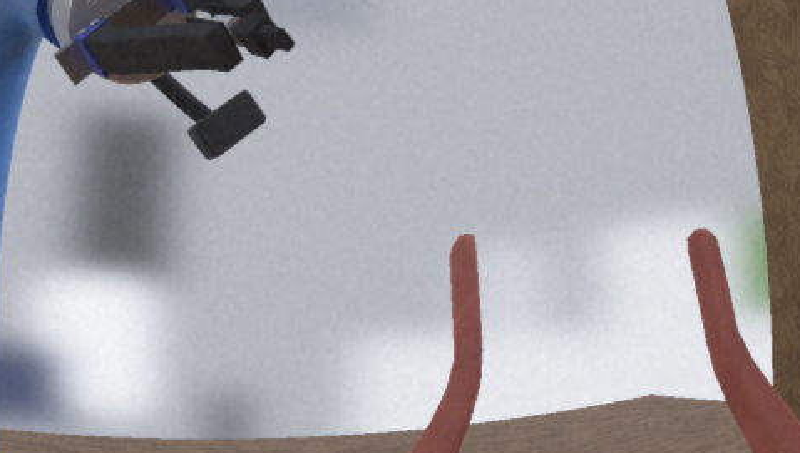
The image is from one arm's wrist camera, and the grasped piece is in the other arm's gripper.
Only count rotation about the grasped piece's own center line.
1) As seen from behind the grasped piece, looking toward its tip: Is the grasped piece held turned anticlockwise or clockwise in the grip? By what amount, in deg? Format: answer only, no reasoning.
10 deg clockwise
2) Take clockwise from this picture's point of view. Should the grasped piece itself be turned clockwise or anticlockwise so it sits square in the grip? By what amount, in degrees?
10 deg clockwise
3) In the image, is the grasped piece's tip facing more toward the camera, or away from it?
toward
